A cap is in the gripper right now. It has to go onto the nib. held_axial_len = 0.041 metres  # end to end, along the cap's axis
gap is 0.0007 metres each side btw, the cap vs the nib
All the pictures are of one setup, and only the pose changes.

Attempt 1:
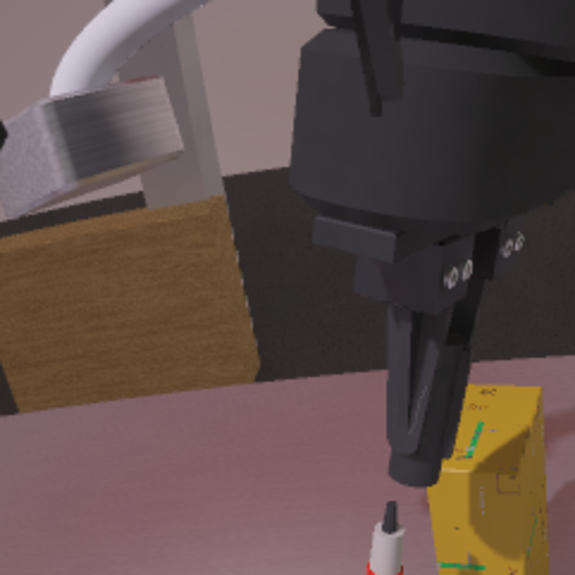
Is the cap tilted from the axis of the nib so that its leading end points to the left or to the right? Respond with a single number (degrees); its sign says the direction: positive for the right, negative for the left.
-3
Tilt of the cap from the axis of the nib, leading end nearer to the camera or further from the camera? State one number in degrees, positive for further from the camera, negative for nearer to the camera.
-5
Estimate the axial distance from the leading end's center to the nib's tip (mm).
11.3 mm

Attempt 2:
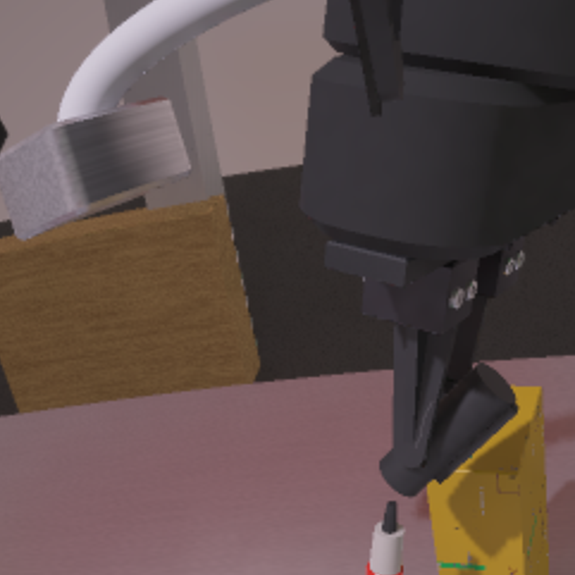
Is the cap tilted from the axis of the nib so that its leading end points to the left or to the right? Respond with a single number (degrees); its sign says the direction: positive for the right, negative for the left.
-34
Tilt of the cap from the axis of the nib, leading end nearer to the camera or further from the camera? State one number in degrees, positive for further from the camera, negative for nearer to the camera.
3
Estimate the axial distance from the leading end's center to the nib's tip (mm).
6.8 mm

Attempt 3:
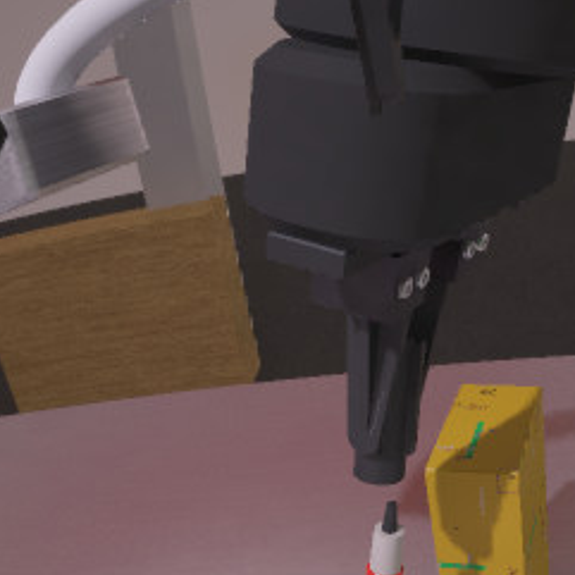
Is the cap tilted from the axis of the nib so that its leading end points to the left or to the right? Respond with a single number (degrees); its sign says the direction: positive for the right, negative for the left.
2
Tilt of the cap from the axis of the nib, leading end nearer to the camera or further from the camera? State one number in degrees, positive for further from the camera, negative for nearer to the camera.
-7
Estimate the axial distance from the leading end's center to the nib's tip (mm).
9.4 mm

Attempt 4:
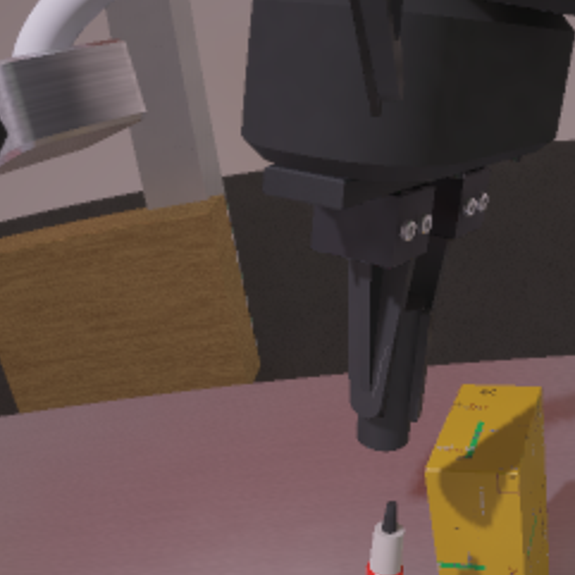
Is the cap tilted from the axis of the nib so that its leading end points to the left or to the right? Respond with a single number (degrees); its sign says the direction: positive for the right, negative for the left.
0
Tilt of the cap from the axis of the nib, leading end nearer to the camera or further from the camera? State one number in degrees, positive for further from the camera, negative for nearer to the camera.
3
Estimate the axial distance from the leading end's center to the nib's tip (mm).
20.8 mm

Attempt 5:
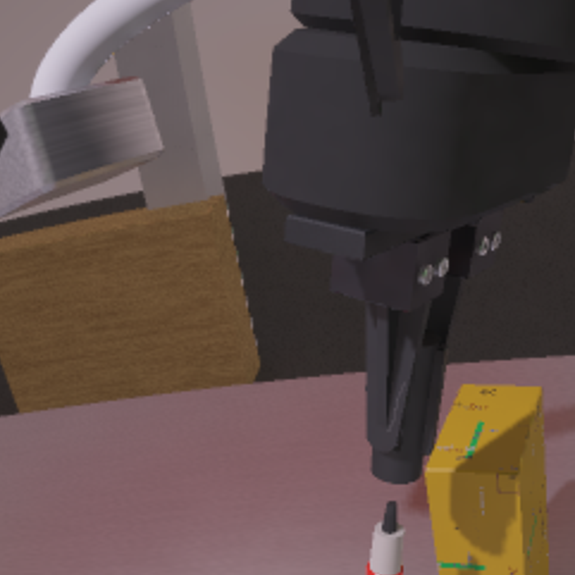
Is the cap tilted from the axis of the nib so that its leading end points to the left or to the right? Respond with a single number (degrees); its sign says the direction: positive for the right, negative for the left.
0
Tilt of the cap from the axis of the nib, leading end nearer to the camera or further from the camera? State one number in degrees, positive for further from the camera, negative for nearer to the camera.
0
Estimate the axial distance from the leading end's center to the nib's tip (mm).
10.8 mm

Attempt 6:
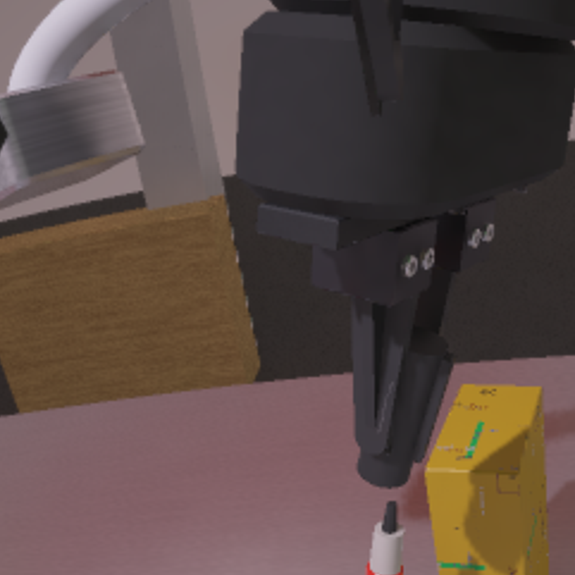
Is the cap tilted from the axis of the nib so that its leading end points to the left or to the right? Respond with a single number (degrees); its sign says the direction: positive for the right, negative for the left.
-8
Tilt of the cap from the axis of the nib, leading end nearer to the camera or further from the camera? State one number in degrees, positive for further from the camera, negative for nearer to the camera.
4
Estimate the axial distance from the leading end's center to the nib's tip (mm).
14.9 mm

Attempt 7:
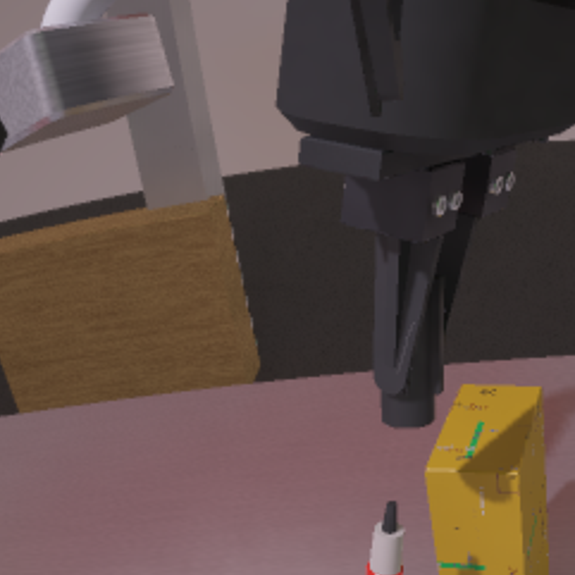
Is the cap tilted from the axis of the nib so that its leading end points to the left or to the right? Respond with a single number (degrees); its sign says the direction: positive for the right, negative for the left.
8
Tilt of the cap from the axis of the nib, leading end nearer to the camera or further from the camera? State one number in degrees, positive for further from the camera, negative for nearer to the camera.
-8
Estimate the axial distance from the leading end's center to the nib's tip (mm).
26.9 mm

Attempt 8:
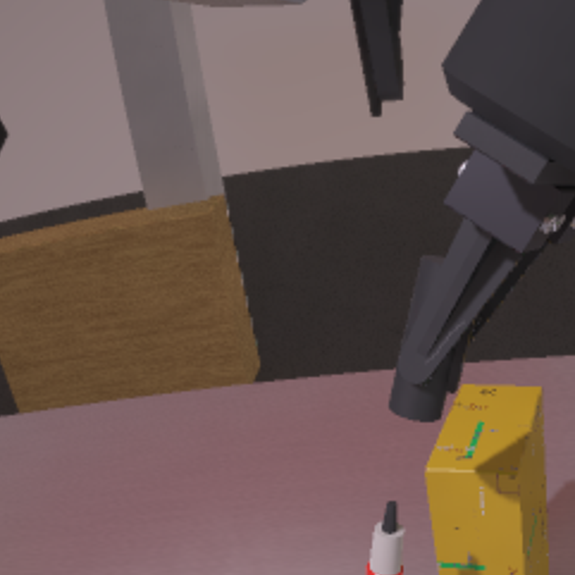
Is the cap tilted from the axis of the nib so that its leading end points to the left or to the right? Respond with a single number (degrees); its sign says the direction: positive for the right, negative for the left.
-5
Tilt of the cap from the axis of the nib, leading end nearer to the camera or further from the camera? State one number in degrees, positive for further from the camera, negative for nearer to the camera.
-9
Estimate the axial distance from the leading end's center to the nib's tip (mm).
31.2 mm
